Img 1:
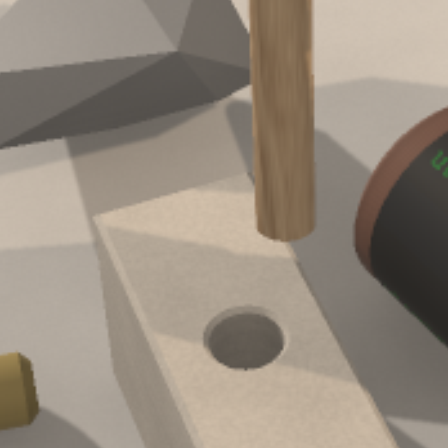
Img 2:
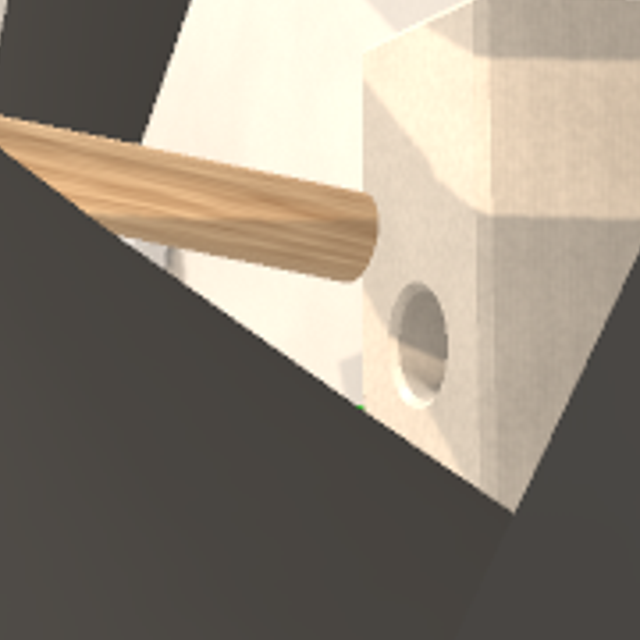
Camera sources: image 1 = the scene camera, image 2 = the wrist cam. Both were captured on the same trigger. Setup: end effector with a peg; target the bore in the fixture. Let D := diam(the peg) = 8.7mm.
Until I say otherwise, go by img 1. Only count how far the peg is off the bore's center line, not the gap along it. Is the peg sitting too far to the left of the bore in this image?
No
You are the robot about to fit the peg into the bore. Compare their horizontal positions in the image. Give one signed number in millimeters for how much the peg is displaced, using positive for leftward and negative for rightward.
-6.7 mm
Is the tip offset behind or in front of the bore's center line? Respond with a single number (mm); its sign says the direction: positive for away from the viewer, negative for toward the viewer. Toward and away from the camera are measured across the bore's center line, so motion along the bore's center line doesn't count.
12.2
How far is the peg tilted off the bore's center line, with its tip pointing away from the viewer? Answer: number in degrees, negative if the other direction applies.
-9
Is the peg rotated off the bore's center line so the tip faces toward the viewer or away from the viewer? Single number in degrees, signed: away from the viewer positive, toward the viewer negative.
-9
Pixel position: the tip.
[285, 223]
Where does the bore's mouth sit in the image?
[246, 337]
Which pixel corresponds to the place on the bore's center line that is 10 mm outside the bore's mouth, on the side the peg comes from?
[242, 290]
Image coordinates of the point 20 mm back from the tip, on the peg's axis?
[283, 108]
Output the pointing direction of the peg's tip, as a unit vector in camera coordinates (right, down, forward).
[0.03, 0.84, 0.54]
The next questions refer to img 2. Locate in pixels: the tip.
[354, 237]
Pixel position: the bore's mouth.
[416, 345]
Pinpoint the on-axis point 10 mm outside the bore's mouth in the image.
[317, 339]
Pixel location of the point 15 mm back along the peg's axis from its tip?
[200, 205]
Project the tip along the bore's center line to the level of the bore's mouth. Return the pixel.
[466, 243]
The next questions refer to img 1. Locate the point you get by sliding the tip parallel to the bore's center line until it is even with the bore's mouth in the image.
[288, 274]
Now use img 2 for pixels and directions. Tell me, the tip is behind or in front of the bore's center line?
In front
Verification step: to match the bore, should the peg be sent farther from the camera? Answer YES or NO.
YES
